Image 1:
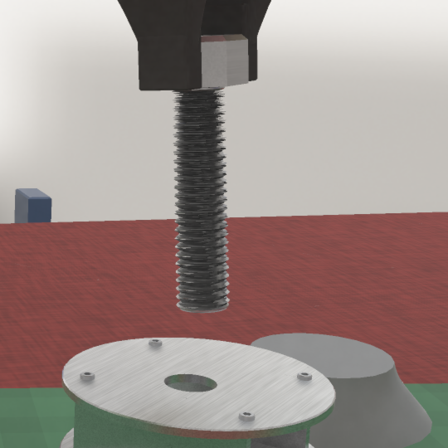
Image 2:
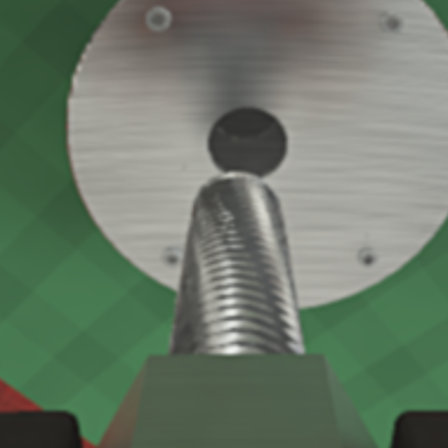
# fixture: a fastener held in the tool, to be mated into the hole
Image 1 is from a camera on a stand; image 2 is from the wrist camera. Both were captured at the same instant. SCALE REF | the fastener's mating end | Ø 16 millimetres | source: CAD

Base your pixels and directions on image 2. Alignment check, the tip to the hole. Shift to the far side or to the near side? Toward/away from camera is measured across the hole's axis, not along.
Near side
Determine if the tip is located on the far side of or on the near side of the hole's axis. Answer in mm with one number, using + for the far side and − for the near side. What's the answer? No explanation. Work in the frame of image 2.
+3.6
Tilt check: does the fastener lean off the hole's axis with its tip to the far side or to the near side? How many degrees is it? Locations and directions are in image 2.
Far side, 5 deg
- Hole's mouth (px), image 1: (190, 382)
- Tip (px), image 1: (202, 307)
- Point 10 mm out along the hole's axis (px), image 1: (192, 352)
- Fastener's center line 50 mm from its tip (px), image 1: (199, 141)
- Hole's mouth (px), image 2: (247, 144)
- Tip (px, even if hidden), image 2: (236, 212)
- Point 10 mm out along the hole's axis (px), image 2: (249, 161)
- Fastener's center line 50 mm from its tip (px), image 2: (236, 369)
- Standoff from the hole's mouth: 25.6 mm
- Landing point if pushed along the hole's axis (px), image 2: (235, 161)
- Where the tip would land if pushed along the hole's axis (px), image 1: (197, 387)
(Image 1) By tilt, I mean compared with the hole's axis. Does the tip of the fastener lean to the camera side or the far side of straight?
It leans to the camera side, by 2°.
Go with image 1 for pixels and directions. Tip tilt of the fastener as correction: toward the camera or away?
As correction, the tip should be tilted 2° away from the camera.
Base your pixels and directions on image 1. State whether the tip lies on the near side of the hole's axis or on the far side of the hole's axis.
Near side
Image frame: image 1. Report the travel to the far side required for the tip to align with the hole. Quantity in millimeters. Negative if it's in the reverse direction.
+3.9
